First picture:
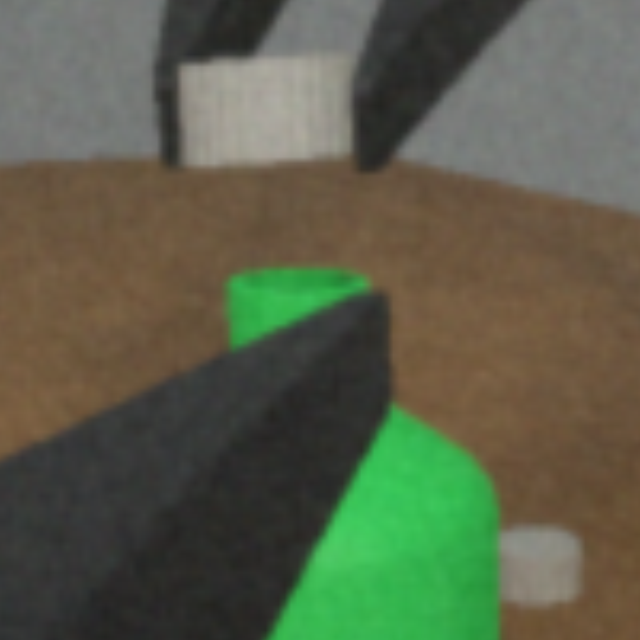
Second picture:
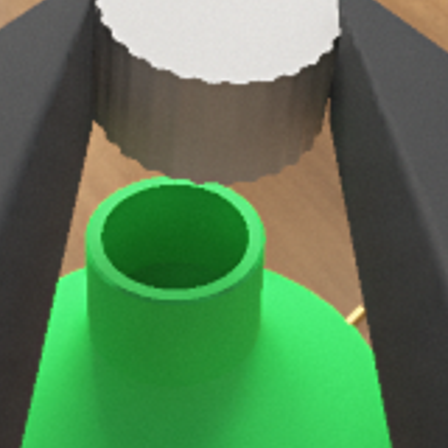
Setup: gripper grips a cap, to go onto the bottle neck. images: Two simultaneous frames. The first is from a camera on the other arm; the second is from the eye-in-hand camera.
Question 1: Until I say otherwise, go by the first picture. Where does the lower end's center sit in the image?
(271, 158)
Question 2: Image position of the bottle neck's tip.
(298, 280)
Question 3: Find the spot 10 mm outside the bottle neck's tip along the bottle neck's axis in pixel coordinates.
(297, 219)
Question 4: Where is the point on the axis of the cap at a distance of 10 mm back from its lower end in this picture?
(268, 96)
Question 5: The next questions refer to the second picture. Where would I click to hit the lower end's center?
(207, 100)
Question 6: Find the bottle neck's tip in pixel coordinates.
(175, 234)
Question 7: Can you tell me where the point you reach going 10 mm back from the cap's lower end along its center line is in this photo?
(215, 37)
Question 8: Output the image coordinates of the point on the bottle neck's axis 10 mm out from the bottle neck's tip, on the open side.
(176, 176)
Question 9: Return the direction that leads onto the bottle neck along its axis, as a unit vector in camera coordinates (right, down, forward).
[-0.03, 0.84, 0.55]
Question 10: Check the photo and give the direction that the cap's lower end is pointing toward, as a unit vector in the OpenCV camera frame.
[-0.10, 0.80, 0.59]
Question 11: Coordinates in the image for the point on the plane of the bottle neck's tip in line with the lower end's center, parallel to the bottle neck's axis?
(204, 220)
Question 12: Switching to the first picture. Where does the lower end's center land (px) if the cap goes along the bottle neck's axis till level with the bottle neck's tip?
(272, 282)
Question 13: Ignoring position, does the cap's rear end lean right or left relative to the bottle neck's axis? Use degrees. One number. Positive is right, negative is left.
-4
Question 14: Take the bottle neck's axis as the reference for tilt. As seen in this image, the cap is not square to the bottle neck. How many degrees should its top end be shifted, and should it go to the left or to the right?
4 degrees, to the right
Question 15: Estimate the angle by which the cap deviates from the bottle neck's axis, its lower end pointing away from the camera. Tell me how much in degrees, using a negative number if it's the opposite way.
-4
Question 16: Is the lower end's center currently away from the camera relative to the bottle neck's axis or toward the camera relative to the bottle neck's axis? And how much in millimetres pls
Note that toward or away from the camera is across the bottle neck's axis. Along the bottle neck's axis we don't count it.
1.9 mm toward
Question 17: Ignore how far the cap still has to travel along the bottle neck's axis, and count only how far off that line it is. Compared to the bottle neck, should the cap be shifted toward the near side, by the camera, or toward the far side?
Toward the far side, 1.9 mm.
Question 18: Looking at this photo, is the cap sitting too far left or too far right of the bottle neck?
It's sitting too far left.
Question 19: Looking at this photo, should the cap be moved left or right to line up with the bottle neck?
It should be moved right.
